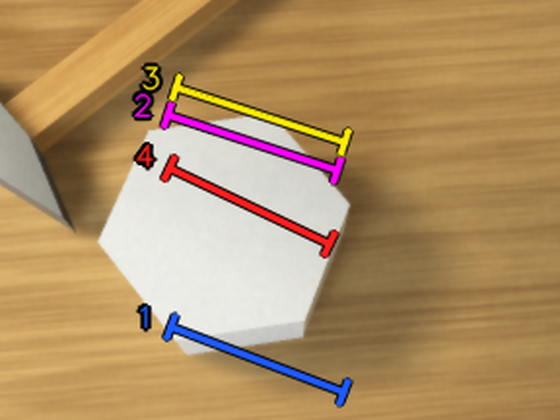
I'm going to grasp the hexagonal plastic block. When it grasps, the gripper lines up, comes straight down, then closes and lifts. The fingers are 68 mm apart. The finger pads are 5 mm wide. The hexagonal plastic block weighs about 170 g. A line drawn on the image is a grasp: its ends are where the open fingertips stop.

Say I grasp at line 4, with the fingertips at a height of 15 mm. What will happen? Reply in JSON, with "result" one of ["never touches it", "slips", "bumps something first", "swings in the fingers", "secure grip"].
{"result": "bumps something first"}
